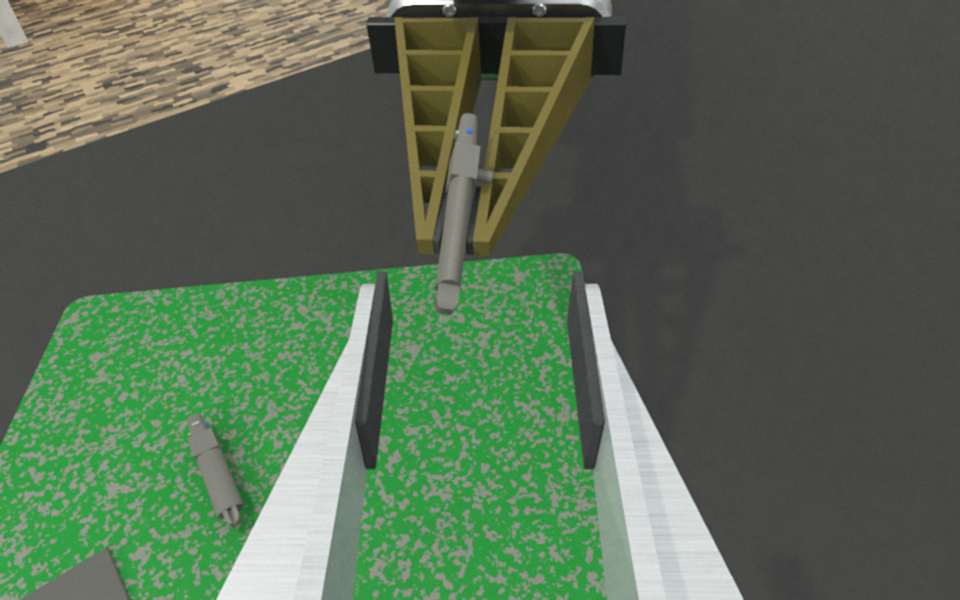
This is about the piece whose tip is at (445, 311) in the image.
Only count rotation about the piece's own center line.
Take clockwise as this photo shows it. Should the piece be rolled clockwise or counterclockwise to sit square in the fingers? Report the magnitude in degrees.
17° counterclockwise
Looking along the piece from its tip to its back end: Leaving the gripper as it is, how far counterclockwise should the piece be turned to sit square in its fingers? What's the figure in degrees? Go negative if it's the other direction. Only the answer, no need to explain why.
17
